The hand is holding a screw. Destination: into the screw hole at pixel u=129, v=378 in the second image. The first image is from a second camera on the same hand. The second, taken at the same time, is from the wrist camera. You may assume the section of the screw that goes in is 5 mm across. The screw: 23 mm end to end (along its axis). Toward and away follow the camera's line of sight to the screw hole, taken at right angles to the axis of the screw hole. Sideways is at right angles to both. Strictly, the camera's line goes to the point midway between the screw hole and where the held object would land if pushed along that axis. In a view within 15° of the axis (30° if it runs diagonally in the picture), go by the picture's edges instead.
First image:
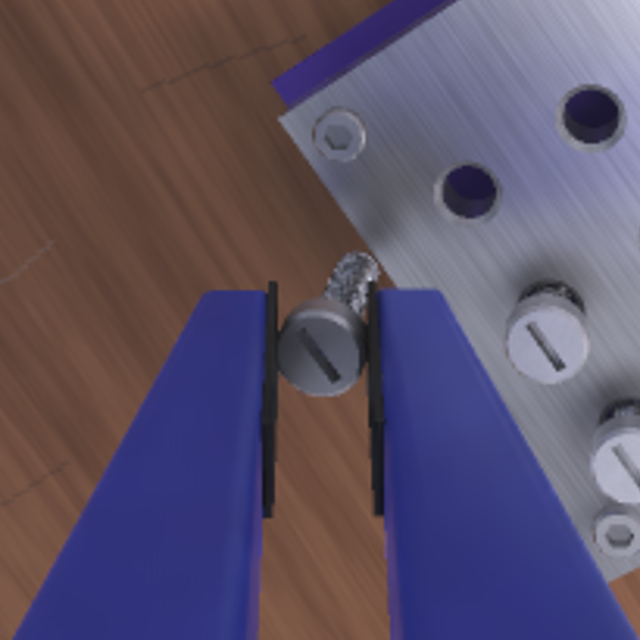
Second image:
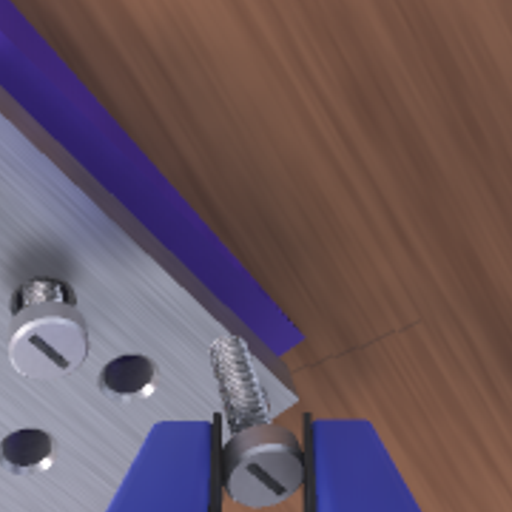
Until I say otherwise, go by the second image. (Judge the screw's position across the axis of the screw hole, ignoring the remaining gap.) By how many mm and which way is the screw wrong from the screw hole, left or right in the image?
13.0 mm right
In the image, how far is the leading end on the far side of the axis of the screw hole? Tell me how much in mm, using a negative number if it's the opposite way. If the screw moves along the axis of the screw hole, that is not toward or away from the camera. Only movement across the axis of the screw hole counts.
-6.0
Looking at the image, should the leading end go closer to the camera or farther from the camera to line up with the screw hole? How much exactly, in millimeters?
6.0 mm farther
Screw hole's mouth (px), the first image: (468, 194)
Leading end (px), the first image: (358, 270)
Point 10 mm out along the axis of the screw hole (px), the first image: (458, 223)
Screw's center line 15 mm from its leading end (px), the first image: (333, 323)
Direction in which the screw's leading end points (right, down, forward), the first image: [0.18, -0.19, 0.96]
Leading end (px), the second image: (227, 349)
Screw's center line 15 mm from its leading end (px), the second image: (251, 430)
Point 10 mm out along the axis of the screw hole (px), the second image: (139, 430)
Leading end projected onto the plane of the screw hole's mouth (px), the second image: (218, 318)
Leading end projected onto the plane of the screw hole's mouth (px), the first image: (367, 251)
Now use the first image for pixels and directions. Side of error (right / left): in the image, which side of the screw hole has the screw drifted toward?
Left
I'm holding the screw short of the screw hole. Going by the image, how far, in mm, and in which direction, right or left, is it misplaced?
8.4 mm, left
